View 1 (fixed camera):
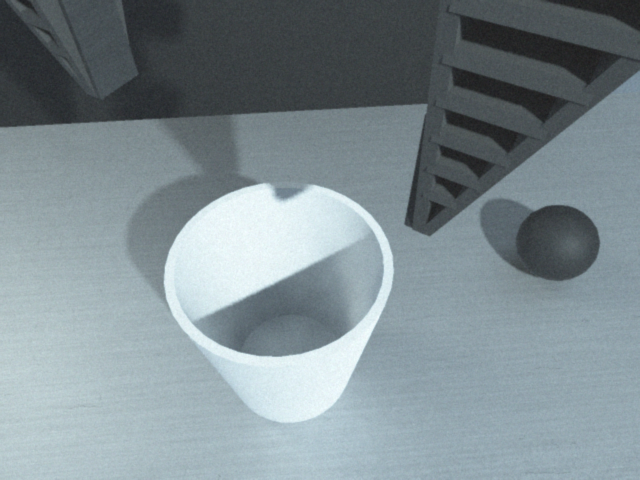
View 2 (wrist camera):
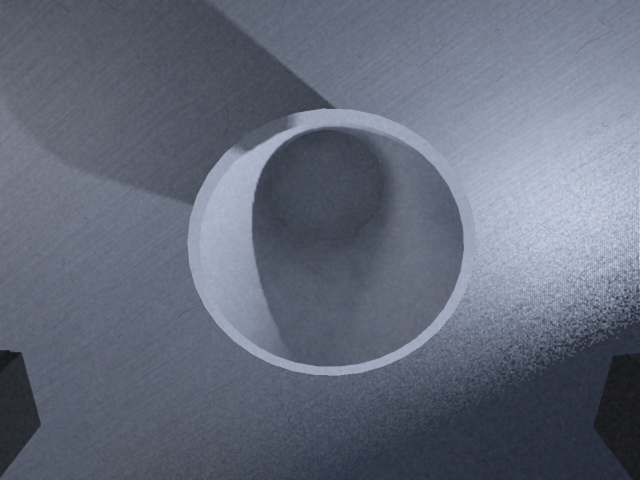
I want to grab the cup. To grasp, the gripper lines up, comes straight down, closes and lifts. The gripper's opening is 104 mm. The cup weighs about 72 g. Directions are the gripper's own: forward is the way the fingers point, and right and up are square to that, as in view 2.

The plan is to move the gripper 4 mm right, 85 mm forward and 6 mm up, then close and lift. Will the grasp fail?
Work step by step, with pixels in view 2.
Open fingertips: (182, 213) and (477, 215)
Their height above the table: 61 mm
Way in: clear.
The fingers overlap it by 27 mm from their tips.
Width at the pads: 85 mm
Once gripped, the pads press on it head-on.
Weight: about 72 g
Center of mass: (328, 210), 5 mm horizontally from the middle of where it's gripped
The pads can hold that.
Answer: No.

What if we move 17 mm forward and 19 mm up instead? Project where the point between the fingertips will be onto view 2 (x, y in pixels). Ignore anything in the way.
(318, 258)

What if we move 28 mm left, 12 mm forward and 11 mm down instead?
(188, 390)

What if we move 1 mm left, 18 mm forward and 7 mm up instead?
(313, 307)

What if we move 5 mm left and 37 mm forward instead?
(297, 295)

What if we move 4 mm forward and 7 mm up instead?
(318, 345)

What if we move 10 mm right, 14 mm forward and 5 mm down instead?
(365, 366)
